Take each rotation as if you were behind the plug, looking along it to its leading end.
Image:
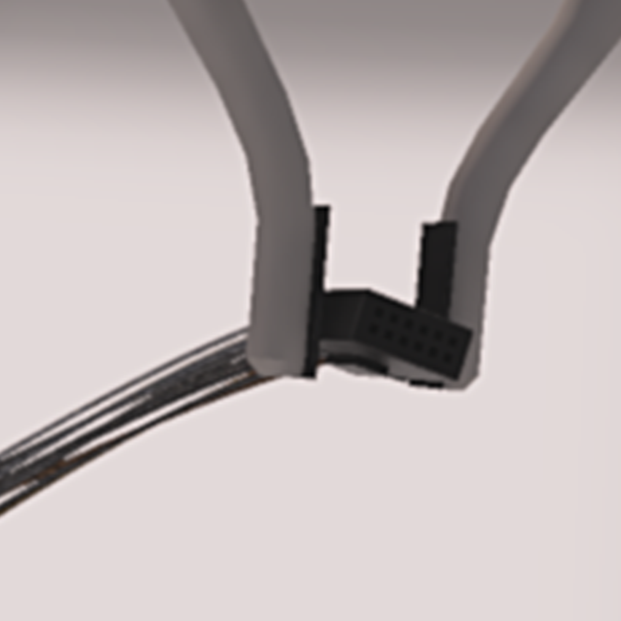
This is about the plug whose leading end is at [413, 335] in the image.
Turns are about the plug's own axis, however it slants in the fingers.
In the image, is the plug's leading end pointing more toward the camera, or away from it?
Toward
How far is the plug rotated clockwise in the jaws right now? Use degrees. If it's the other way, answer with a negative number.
-14
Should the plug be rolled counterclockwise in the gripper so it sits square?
No
